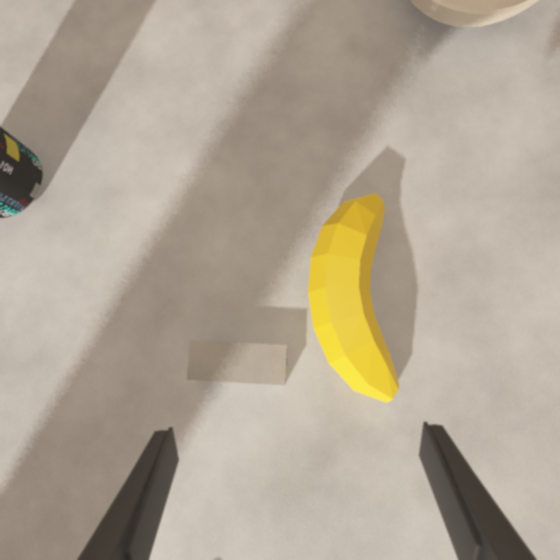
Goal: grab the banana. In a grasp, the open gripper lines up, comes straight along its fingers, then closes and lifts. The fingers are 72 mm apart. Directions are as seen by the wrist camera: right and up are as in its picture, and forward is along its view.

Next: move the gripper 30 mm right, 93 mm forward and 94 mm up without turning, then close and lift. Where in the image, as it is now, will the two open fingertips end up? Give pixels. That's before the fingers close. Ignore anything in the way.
[277, 194] and [413, 188]

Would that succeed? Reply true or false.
false

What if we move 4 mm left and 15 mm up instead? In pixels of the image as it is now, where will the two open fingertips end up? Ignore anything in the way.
[161, 393] and [405, 387]

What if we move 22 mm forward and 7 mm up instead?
[193, 398] and [399, 394]

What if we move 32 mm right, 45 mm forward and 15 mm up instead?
[282, 362] and [459, 357]

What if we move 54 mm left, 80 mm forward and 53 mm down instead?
[111, 483] and [254, 480]
